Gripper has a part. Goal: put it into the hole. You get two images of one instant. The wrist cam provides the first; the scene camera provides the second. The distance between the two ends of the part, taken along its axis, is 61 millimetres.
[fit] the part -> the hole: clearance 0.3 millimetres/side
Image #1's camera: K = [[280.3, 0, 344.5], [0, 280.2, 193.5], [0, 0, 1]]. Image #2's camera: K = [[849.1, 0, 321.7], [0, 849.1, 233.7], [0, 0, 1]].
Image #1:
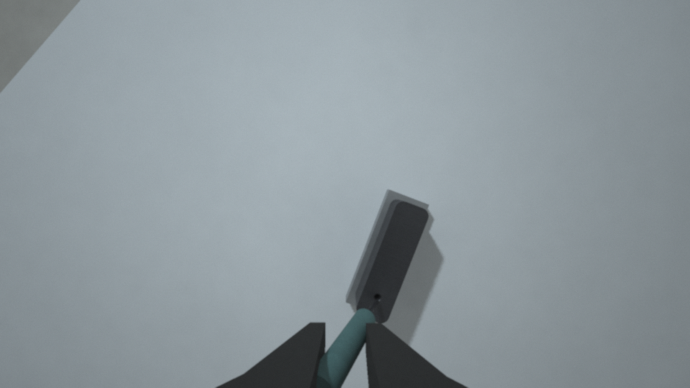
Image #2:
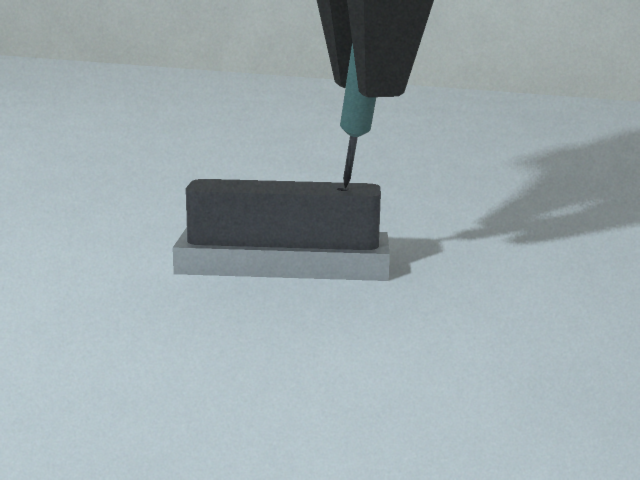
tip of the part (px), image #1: (377, 299)
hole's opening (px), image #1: (377, 297)
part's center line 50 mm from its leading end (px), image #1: (332, 370)
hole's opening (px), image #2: (343, 189)
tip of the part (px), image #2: (345, 188)
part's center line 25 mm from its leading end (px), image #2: (358, 109)
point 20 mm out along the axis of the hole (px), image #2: (344, 117)
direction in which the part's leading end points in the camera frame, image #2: [-0.12, 0.80, 0.59]
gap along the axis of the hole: 0.2 mm
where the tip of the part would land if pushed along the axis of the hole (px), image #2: (345, 189)
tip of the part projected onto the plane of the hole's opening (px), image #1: (377, 299)
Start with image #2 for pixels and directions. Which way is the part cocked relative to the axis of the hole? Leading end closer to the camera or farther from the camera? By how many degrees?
farther, 19°
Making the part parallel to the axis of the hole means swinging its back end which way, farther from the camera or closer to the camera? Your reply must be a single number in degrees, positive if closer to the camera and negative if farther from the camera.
-19
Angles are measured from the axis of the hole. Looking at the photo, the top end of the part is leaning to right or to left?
right
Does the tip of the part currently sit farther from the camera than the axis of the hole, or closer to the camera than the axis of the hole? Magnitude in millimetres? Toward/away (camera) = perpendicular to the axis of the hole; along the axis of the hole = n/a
farther, 0.3 mm
